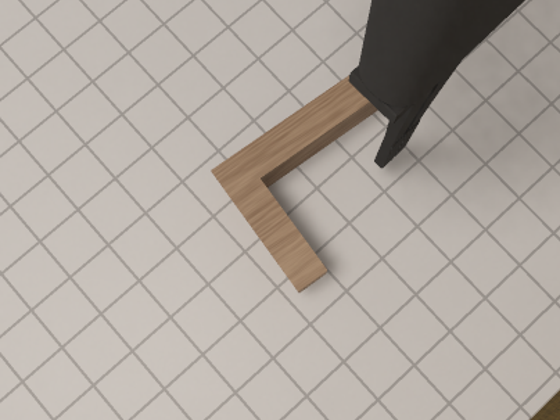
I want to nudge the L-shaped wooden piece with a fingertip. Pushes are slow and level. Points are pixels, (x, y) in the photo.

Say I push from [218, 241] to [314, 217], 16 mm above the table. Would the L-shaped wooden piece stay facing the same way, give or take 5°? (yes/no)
no
